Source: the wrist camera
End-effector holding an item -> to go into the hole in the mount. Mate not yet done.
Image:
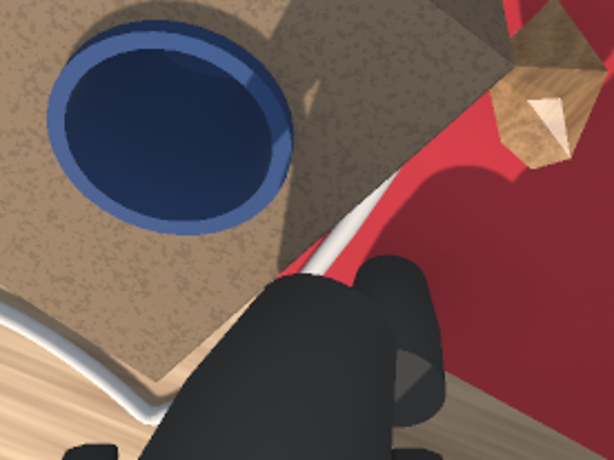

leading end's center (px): (324, 333)
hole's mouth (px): (167, 139)
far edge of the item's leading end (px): (310, 381)
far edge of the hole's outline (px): (154, 218)
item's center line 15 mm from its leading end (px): (292, 414)
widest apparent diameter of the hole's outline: 212 px
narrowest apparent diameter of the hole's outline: 166 px
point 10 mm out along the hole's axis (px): (149, 184)
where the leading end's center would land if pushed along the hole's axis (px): (326, 310)
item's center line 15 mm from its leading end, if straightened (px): (315, 421)
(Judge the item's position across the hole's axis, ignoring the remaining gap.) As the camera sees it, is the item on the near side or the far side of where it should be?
the far side
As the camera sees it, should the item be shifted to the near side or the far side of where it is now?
the near side
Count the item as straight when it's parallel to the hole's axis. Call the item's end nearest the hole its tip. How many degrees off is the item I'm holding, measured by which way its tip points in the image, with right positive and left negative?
13°
